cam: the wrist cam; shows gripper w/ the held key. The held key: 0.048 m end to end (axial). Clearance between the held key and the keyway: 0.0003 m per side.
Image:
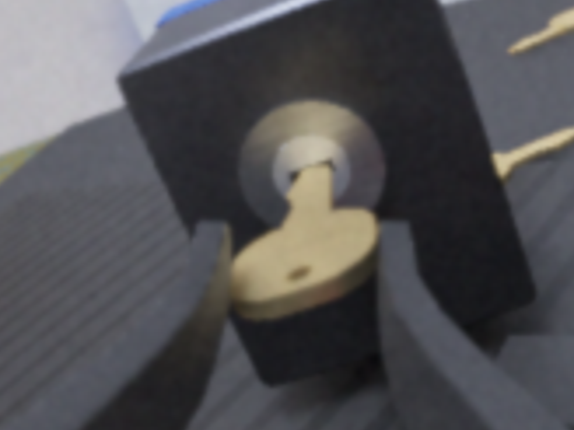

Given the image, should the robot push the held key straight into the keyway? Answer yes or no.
Yes. It's lined up and straight, so guide it straight in.

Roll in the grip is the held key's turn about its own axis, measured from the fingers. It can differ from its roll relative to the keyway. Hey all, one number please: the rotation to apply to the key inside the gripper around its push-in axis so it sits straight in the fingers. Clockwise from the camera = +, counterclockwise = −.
21°

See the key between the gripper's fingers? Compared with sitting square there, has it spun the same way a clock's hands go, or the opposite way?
It has spun the opposite way to a clock's hands, by 21°.

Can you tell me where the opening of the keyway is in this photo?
(311, 171)

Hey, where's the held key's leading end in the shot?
(310, 172)

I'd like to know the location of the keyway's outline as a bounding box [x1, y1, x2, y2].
[287, 157, 336, 186]

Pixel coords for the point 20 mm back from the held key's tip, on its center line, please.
(307, 216)

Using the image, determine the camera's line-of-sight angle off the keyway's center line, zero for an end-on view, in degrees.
21

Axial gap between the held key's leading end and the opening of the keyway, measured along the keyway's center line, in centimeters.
0.02 cm

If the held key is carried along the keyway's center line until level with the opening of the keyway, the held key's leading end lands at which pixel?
(310, 172)

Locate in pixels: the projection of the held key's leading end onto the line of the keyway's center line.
(311, 172)

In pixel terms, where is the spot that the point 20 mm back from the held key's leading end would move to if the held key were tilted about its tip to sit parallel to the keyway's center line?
(307, 216)
